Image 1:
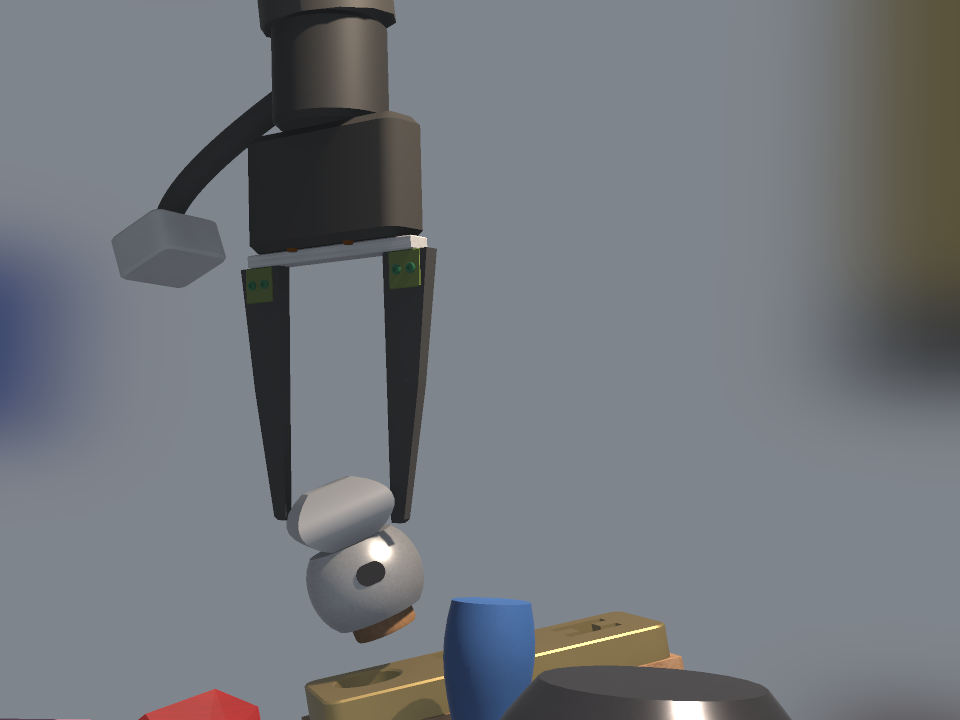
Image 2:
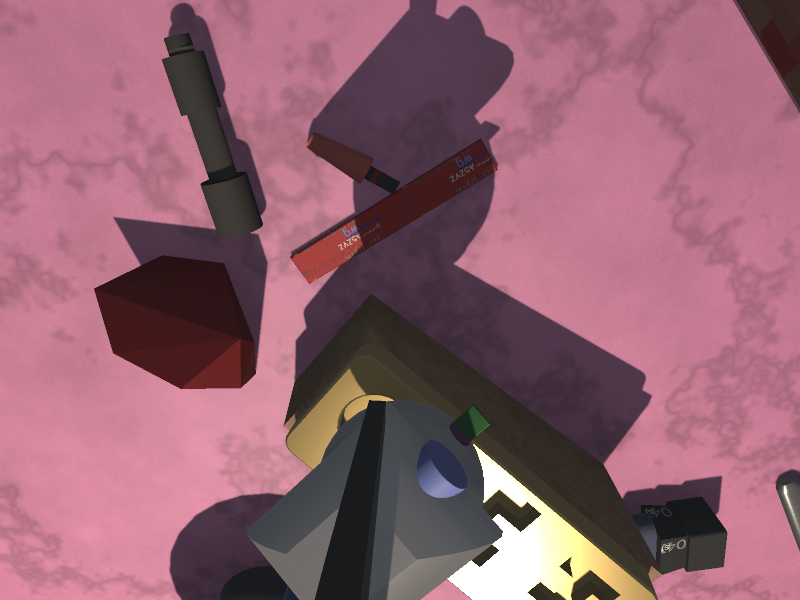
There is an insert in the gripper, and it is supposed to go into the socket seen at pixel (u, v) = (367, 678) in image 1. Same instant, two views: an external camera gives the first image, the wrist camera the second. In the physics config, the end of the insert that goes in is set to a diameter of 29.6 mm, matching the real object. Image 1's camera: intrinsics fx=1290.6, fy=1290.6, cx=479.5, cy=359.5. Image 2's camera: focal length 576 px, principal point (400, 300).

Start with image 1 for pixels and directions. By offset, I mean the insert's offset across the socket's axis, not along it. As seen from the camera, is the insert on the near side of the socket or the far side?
far
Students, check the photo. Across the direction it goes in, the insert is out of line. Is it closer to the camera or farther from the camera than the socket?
Farther
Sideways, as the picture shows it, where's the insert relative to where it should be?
Too far right
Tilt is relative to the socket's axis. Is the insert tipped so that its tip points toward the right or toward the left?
Its tip points toward the right.
